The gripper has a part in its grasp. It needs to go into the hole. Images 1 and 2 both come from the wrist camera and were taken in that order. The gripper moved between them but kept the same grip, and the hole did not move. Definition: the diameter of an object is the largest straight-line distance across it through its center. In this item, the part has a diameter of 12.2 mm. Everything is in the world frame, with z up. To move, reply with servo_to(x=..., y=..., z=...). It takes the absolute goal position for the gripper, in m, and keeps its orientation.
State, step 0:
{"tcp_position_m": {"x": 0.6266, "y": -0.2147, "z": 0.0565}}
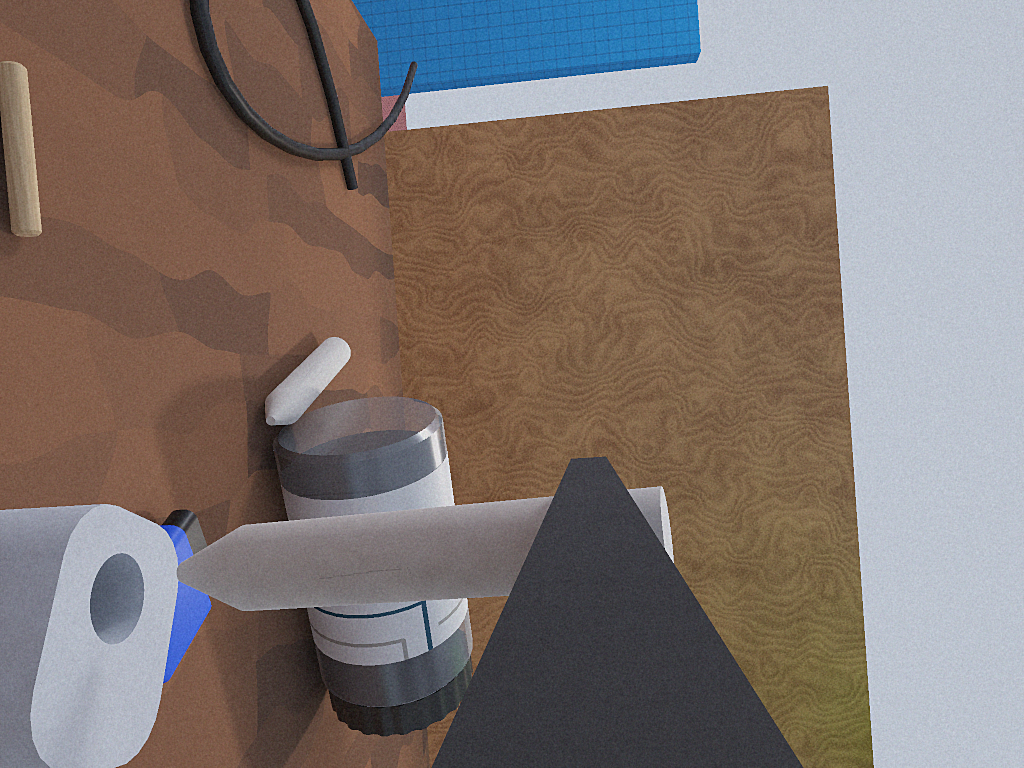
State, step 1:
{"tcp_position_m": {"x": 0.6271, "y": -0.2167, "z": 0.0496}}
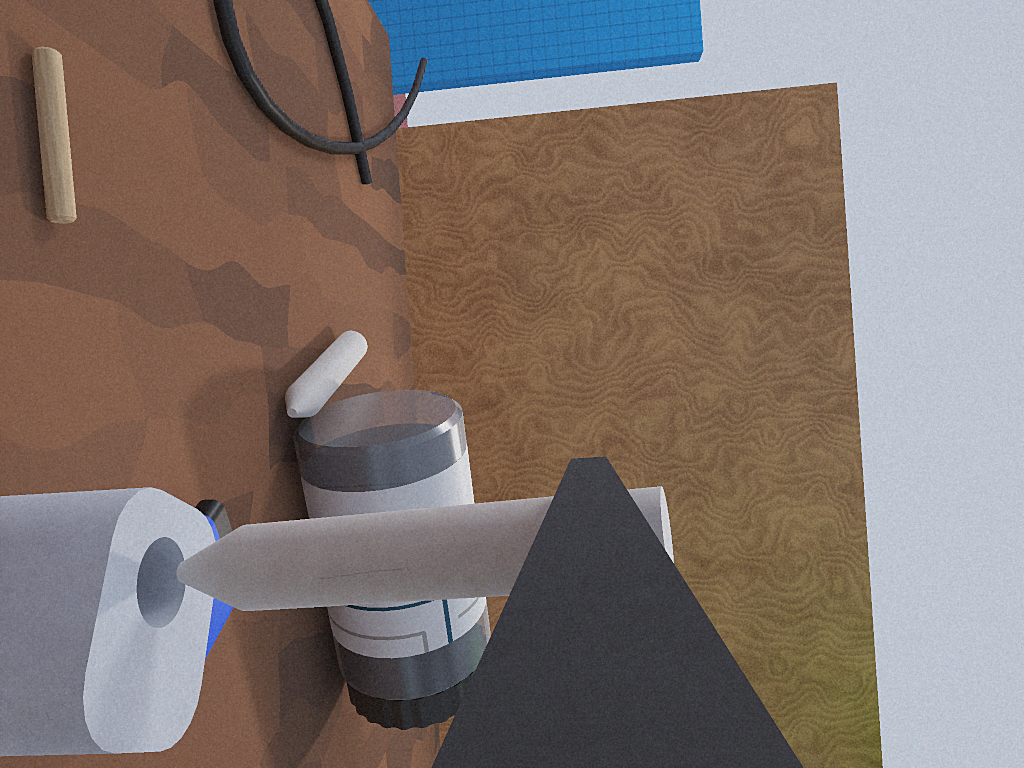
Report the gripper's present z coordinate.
0.0496 m
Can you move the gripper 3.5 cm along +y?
servo_to(x=0.6271, y=-0.1817, z=0.0496)
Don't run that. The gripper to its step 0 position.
servo_to(x=0.6266, y=-0.2147, z=0.0565)
